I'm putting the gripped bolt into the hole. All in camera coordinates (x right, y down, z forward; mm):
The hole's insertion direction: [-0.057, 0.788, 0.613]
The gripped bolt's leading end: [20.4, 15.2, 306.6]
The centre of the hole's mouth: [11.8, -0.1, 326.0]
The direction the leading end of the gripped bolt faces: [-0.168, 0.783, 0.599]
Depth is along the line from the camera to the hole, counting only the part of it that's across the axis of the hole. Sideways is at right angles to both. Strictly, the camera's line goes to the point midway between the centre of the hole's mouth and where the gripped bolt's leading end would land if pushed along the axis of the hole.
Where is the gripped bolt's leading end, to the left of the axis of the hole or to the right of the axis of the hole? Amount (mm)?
right, 11 mm
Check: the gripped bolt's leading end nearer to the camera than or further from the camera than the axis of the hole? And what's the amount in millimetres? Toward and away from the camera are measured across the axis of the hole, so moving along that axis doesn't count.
nearer, 24 mm
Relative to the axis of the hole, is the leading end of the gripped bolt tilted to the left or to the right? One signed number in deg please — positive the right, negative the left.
-6
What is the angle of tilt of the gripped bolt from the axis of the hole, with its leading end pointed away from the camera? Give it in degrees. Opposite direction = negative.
-1
